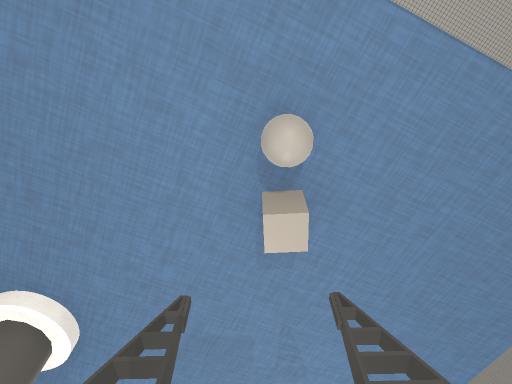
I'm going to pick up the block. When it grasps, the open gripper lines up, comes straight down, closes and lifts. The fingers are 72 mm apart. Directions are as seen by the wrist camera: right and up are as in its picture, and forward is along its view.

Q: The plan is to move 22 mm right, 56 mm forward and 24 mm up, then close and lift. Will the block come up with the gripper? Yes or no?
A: No

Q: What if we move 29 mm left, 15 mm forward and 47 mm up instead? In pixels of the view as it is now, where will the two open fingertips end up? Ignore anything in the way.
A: (145, 207) and (271, 204)

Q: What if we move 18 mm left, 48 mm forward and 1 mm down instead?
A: (179, 275) and (286, 273)

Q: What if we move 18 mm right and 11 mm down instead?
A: (226, 319) and (364, 316)

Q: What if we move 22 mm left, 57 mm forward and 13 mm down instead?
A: (176, 289) and (279, 287)
